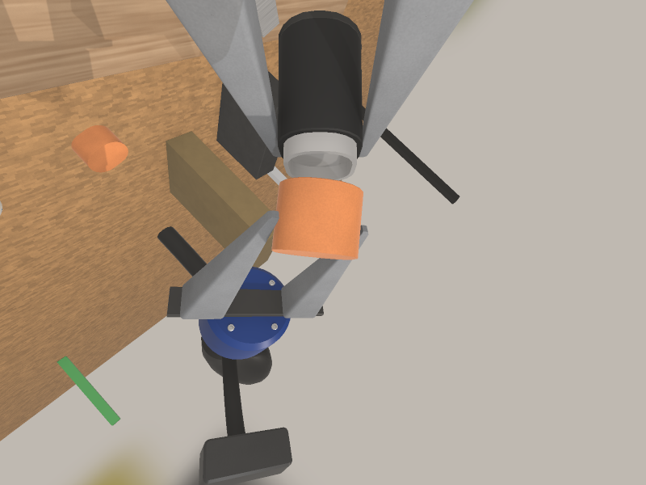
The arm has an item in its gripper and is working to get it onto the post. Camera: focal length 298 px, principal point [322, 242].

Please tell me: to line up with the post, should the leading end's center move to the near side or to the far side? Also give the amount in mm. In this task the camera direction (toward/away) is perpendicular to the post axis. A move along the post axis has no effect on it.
0 mm
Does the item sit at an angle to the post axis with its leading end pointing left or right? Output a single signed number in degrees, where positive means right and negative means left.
+6
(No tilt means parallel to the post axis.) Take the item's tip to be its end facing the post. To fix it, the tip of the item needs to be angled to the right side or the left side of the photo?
It needs to be angled to the left side.
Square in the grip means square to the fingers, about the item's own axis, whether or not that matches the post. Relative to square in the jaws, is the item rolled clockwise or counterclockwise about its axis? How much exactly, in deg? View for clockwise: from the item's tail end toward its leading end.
counterclockwise, 23°
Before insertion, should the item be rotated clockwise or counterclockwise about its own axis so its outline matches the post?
counterclockwise
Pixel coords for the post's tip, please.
[320, 168]
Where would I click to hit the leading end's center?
[320, 193]
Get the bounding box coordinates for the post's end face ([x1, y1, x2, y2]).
[283, 150, 356, 181]
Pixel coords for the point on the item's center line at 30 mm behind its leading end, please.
[314, 251]
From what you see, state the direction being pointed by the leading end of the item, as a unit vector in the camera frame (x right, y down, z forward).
[0.10, -0.99, 0.10]
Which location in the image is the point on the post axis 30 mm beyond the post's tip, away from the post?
[320, 226]
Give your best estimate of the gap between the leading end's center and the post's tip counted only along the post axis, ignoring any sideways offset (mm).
13 mm
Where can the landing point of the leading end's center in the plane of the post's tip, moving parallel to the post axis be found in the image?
[320, 168]
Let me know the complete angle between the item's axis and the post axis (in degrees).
6°
